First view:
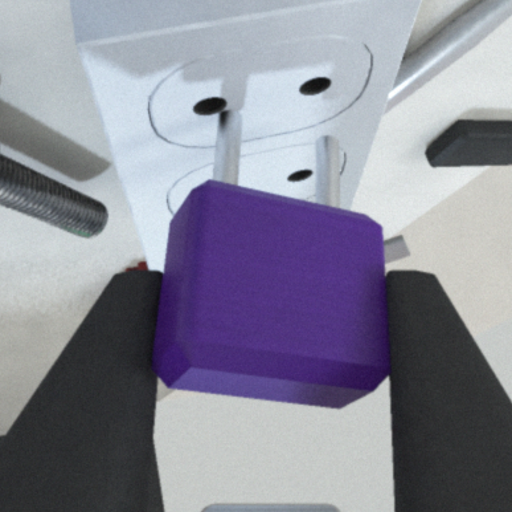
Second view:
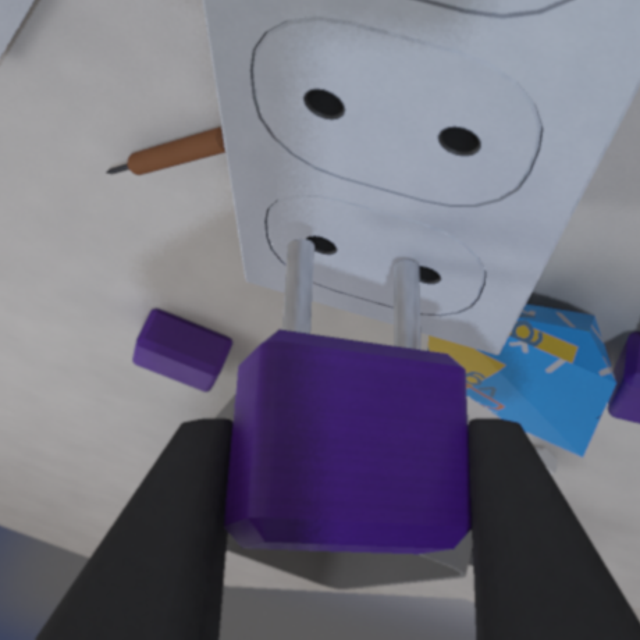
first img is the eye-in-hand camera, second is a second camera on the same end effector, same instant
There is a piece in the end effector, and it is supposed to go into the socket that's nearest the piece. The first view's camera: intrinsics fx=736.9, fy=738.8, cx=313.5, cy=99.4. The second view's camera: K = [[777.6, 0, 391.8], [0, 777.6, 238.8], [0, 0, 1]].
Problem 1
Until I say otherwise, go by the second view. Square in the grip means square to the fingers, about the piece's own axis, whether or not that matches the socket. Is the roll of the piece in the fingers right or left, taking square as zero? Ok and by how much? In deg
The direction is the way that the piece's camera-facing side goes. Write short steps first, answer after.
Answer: Across its tip, its midline runs from (288, 240) to (417, 265)
Square in the fingers, that would run from (285, 253) to (424, 253)
So it's rolled about 25° right
=> 25° right

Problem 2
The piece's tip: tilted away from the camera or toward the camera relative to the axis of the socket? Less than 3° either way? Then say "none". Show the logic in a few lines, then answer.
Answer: If it were straight, the piece would be seen about 61° from end-on
It's seen about 65° from end-on
Its tail end leans 65 - 61 = 4° away from the camera, so its tip points toward the camera
=> Toward

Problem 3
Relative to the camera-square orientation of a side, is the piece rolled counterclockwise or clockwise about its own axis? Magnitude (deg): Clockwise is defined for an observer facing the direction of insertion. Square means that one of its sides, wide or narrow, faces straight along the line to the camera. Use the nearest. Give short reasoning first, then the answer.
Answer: Across its tip, its midline runs from (288, 240) to (417, 265)
Square to the camera, that would run from (285, 252) to (424, 255)
So it's rolled about 22° clockwise
=> 22° clockwise

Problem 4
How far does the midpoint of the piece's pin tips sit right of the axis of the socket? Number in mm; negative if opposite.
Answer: -3.2

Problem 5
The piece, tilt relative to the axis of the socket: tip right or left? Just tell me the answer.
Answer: Left

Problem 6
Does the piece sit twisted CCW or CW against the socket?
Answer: It sits twisted 21° CW.

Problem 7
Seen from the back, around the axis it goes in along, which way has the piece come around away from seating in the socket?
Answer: Clockwise

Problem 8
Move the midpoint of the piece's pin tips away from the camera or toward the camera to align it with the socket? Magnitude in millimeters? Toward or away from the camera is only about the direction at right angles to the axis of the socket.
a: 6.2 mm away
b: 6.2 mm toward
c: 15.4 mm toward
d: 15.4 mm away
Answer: a

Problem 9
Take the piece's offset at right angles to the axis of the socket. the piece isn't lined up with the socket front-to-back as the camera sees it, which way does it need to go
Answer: back, away from the camera
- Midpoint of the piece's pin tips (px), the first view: (280, 127)
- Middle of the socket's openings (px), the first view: (263, 96)
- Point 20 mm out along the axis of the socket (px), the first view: (292, 199)
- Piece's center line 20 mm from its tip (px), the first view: (276, 227)
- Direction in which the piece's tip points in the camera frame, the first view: [0.00, -0.81, 0.59]
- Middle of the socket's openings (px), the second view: (372, 260)
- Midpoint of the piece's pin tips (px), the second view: (355, 253)
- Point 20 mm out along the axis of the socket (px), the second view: (338, 361)
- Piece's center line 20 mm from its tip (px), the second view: (352, 370)
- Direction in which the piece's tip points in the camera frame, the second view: [0.00, -0.90, 0.44]
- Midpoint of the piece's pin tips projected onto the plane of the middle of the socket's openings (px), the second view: (361, 237)
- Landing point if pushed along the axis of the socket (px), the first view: (275, 112)

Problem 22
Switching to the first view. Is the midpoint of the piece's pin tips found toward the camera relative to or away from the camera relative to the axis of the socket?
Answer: Away

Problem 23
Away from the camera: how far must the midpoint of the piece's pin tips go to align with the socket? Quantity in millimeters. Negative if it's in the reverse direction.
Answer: -6.9

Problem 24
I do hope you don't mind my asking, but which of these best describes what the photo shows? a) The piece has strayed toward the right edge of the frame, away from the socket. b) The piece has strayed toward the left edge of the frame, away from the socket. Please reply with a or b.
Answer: a

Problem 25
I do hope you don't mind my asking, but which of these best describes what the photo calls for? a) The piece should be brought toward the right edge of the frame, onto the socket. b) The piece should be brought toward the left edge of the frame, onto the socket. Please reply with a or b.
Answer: b
